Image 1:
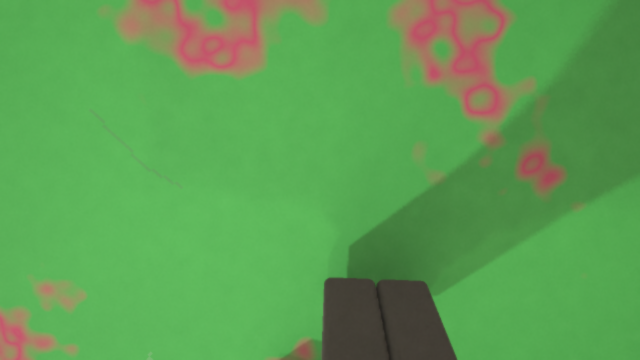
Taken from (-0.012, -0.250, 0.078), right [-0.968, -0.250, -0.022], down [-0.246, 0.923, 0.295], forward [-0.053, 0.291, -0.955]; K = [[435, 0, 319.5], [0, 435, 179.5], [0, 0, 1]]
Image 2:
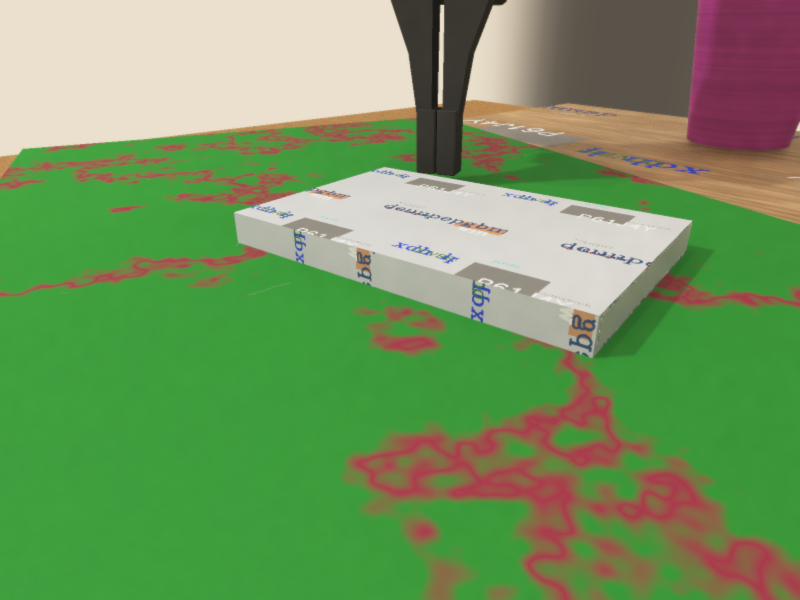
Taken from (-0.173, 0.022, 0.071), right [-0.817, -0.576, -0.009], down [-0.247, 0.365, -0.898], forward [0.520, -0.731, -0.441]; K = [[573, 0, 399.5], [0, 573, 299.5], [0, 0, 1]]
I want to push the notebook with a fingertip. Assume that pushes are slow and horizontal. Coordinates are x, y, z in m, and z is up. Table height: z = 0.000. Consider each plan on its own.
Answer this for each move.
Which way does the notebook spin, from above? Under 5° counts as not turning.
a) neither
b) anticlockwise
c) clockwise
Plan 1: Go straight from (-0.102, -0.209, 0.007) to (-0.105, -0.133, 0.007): c
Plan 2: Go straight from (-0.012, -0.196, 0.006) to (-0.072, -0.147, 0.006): b
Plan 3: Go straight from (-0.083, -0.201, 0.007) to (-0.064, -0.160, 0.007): b
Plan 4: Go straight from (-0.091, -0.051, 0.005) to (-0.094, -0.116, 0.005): b
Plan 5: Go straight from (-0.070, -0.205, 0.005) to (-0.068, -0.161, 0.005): b
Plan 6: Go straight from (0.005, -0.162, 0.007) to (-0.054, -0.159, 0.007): c
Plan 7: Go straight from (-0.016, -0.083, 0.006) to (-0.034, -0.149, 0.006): c
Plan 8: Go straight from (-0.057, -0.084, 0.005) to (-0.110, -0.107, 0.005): b
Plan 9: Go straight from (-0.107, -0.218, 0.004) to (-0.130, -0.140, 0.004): c
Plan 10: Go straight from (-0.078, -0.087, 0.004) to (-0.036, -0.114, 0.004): c
